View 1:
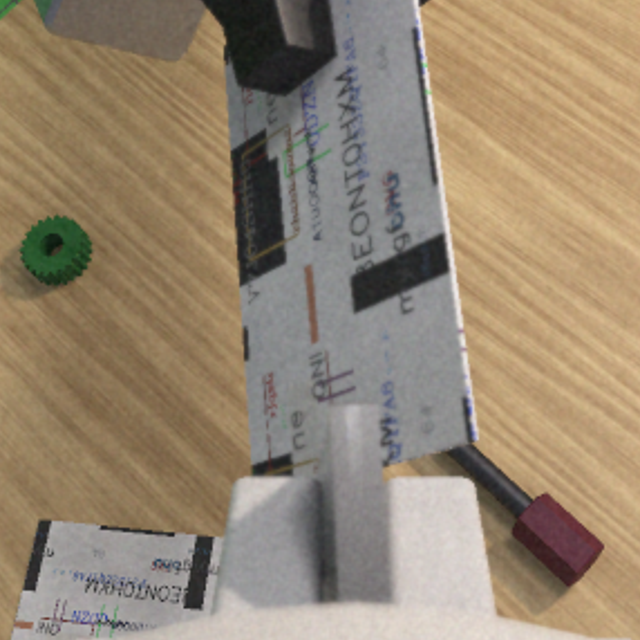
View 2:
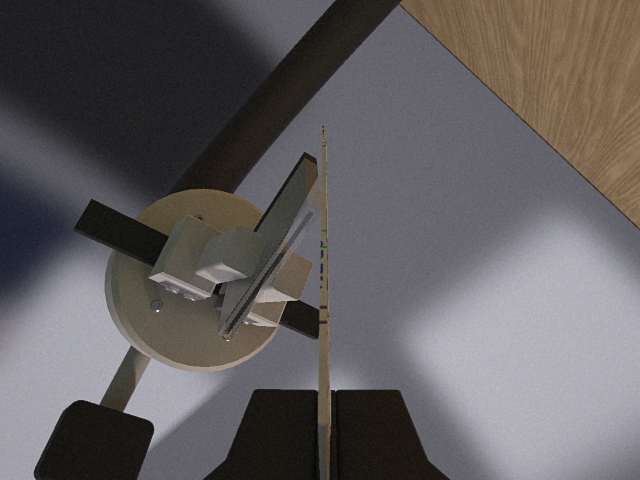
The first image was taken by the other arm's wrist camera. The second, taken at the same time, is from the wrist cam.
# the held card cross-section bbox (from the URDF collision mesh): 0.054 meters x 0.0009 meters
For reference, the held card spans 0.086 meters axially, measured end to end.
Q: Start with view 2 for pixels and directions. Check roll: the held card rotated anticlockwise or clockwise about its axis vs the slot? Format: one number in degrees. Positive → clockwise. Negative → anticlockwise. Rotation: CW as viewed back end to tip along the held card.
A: -34
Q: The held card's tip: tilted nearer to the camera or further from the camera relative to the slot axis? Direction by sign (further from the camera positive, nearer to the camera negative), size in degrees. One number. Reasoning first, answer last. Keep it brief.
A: If it were straight, the held card would be seen about 29° from end-on
It's seen about 29° from end-on
Its back end leans 29 - 29 = 0°
So: 0
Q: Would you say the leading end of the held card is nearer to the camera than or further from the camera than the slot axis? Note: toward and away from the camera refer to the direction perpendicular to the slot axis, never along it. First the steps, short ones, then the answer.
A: View 2: tip at (325, 218), slot at (265, 278)
View 1: tip at (354, 475), slot at (339, 454)
Let g be the gap along the axis, d the offset away from view 2's camera, and s the offset to the right in view 2
s ≈ 18.1 mm
In view 2 it looks -18.3 mm out along the axis: 0.6 g + 0.8 d - 0.09 s = -18.3
In view 1 it looks -3.2 mm out along the axis: 0.98 g + 0.15 d - 0.1 s = -3.2
Solving: g = 2.0 mm, d = -22.3 mm
So: nearer
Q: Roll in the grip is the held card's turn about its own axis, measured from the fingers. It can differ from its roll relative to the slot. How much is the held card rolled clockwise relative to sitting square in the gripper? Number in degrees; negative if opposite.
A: -1
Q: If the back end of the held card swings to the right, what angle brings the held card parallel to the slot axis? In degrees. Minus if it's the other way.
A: 3
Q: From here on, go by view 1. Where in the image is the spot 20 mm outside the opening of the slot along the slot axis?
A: (332, 304)
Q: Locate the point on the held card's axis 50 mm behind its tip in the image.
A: (324, 168)
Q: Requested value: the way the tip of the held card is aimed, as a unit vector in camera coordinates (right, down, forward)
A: [0.10, 0.92, -0.37]
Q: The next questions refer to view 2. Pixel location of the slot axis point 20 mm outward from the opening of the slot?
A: (261, 321)
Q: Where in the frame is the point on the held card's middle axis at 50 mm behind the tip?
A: (326, 346)
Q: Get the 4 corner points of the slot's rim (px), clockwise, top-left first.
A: (307, 213), (312, 215), (228, 333), (224, 331)
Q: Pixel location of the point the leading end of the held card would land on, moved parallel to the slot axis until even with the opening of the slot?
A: (325, 214)
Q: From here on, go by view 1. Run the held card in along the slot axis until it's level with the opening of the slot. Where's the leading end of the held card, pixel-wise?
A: (355, 490)
